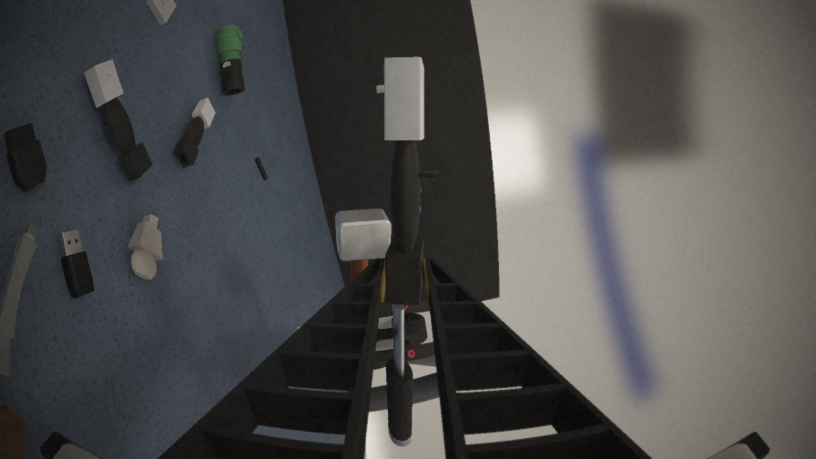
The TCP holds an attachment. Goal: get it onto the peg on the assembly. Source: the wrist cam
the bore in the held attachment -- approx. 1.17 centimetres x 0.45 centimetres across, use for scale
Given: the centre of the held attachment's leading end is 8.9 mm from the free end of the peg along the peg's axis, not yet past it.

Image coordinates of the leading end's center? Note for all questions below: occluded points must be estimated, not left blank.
x=405, y=292
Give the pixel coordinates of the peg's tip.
x=398, y=303
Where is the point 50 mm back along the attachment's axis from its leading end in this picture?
x=405, y=149
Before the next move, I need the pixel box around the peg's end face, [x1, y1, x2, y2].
[392, 296, 404, 310]
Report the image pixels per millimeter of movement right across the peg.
2.6
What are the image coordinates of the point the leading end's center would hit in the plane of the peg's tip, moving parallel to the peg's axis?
x=405, y=313
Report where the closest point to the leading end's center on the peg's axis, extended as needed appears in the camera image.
x=398, y=282
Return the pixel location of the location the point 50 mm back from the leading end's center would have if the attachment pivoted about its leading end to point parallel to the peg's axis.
x=405, y=149
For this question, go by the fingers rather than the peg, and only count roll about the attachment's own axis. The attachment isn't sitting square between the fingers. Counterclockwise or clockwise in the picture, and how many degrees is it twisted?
Clockwise, 6°
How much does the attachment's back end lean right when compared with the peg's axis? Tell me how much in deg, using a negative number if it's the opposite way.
0
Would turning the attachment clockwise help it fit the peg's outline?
No.
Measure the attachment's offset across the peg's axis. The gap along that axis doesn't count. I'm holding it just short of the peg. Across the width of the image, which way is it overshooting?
To the right.
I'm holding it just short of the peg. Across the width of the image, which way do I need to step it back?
To the left.
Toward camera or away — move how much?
7.6 mm away from the camera.
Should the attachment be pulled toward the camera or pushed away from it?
pushed
